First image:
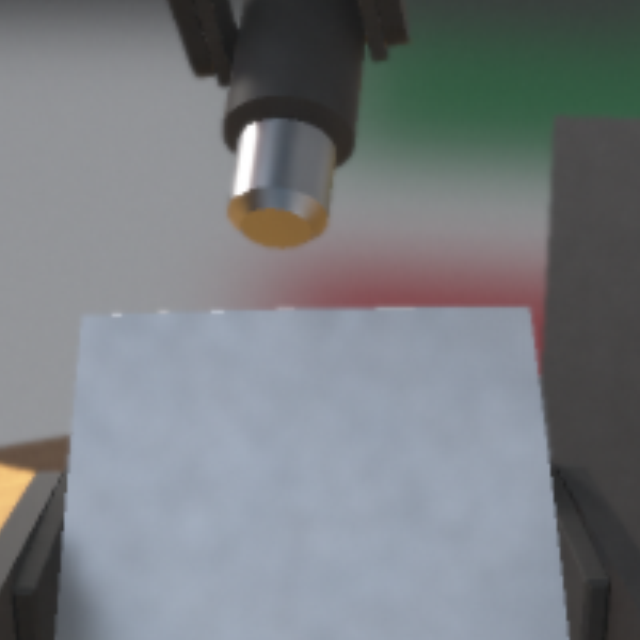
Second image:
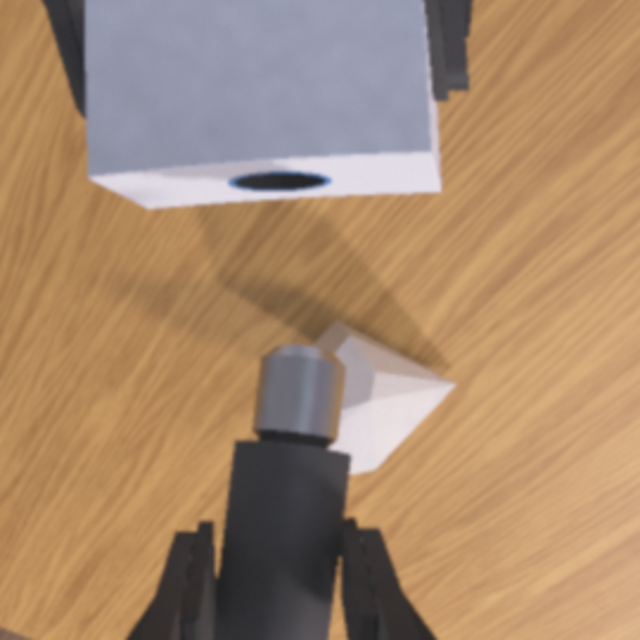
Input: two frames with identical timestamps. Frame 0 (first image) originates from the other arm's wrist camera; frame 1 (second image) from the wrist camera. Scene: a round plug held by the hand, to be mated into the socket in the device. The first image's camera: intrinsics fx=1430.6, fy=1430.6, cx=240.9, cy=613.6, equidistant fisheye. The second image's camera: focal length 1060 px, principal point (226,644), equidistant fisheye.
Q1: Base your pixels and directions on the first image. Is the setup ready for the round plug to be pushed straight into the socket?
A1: Not yet. Swing the round plug's back end 7 deg left and 8 deg farther from the camera, pivoting on its tip. Shift the round plug 2.5 mm right and 1.6 mm closer to the camera. Then slide it straight in.
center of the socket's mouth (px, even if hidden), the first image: (299,384)
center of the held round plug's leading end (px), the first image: (275,229)
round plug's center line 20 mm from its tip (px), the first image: (293,101)
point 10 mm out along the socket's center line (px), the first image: (298,313)
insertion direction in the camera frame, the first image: [-0.01, 0.89, -0.45]
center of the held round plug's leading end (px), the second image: (304,350)
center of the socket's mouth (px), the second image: (279,181)
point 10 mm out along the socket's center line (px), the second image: (282,250)
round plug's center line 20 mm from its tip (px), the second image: (287,490)
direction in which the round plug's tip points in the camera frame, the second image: [0.12, -0.99, -0.12]
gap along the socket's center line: 24.4 mm
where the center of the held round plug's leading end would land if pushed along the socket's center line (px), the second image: (299,182)
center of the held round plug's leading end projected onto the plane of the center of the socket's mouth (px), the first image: (276,393)

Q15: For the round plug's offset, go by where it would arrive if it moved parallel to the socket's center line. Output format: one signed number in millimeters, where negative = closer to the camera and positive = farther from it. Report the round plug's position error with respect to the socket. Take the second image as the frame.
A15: 1.1

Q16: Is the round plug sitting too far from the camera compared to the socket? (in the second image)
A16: Yes

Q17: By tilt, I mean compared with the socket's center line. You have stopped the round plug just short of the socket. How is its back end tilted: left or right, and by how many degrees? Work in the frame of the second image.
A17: Left, 8°

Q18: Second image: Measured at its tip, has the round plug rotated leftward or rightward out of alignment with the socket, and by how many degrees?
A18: Rightward, 8°
